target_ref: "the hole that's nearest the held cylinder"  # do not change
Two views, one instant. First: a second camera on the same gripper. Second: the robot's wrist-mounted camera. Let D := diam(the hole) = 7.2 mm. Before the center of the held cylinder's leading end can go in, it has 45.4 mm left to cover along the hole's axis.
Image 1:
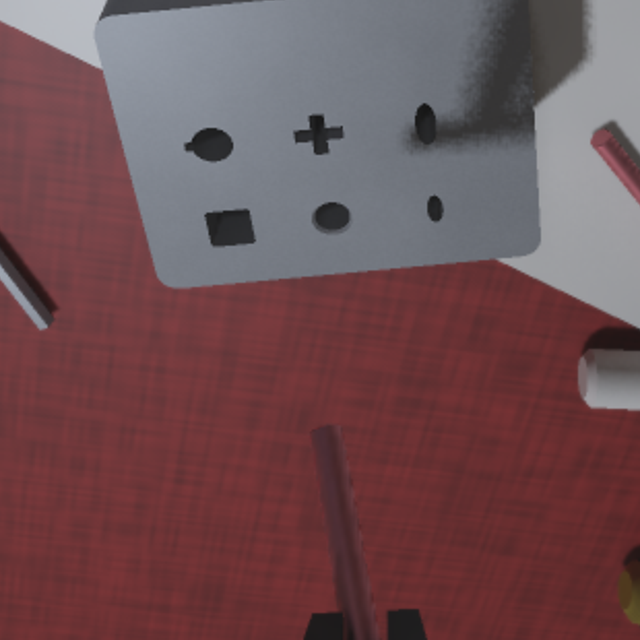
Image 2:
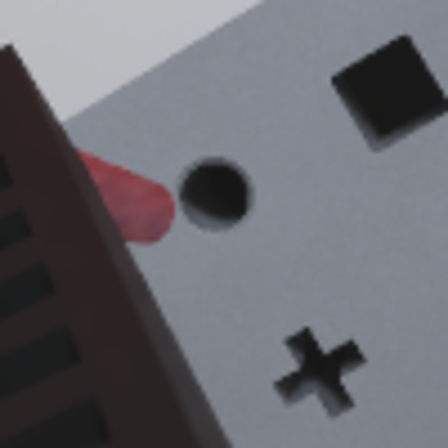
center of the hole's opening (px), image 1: (332,218)
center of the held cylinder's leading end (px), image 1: (325,429)
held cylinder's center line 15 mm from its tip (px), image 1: (343,533)
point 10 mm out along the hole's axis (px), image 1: (330,255)
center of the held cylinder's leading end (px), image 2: (147,213)
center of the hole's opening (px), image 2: (214,197)
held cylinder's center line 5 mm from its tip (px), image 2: (118,202)
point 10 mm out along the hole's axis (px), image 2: (204,206)
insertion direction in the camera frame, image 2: [0.21, -0.07, 0.98]
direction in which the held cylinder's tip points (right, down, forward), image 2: [0.53, 0.19, 0.83]
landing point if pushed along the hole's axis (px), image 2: (201,174)
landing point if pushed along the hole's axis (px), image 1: (333,228)

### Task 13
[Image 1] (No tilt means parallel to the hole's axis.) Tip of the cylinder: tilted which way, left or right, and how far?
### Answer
13° to the left

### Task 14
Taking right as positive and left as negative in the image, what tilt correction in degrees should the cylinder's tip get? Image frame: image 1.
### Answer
13°

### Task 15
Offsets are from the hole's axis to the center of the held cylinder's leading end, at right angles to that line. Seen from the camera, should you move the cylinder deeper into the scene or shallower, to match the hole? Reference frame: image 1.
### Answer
Shallower

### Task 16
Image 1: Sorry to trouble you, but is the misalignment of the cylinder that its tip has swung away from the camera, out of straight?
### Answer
No

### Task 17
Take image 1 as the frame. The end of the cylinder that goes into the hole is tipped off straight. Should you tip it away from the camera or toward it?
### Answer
away
